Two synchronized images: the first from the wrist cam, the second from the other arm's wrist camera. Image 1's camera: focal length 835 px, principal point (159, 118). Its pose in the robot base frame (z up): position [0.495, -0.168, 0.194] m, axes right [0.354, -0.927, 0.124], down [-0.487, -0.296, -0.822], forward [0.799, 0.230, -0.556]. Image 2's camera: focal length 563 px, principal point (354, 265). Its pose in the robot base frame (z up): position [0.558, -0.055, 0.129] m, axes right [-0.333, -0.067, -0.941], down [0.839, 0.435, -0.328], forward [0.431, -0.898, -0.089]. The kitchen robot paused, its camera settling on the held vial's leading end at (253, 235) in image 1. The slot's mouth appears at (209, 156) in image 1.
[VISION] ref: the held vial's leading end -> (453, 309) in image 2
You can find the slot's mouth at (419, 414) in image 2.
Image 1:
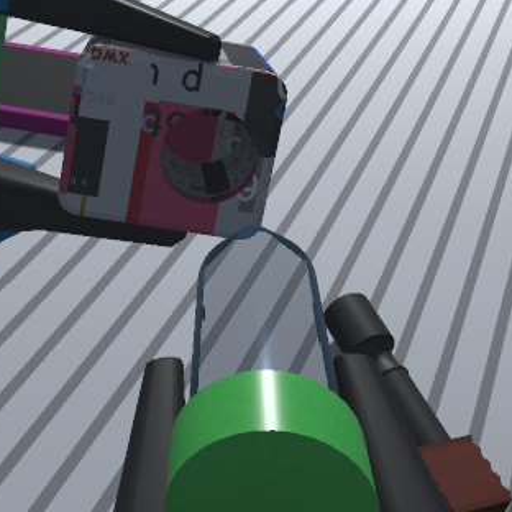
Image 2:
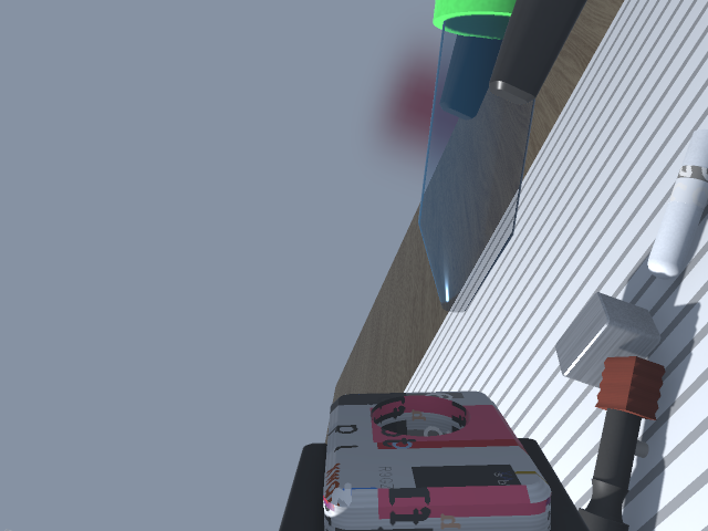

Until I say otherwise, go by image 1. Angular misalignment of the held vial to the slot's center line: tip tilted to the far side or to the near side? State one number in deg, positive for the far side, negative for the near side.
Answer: -5
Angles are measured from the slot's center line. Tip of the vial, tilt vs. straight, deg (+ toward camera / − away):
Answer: 5°
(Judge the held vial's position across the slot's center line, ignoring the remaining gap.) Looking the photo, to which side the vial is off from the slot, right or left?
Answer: Right
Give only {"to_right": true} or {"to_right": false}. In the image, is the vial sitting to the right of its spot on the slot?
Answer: {"to_right": true}
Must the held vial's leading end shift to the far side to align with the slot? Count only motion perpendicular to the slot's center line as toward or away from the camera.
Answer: no
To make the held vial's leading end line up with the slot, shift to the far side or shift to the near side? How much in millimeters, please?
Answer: 10.8 mm to the near side
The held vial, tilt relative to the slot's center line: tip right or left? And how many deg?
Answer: 6° right
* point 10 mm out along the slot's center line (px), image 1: (212, 171)
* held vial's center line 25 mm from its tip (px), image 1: (258, 313)
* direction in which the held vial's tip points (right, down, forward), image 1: [0.08, -0.33, 0.94]
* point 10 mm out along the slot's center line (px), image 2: (419, 364)
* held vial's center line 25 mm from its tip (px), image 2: (471, 186)
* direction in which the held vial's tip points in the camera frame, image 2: [-0.10, 0.97, 0.21]
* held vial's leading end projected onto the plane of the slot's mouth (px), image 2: (453, 397)
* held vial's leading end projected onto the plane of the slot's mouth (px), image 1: (242, 201)
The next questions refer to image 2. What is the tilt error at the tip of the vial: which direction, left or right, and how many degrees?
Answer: Left, 7°
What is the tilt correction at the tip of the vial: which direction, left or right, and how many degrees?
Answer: Right, 7°
